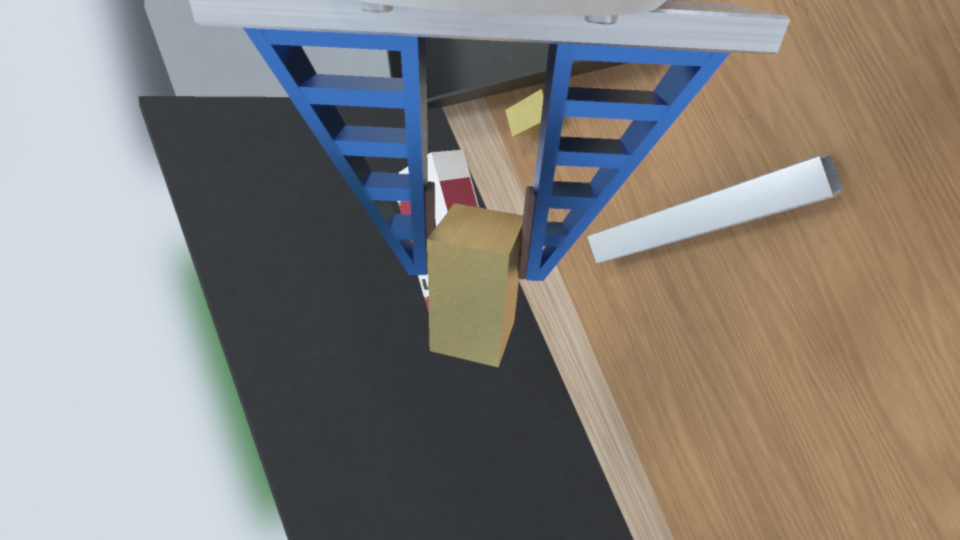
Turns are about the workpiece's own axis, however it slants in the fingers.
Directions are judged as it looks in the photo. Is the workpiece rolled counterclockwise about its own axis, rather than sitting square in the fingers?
No
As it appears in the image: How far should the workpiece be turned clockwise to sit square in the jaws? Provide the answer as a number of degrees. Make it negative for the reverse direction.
-15
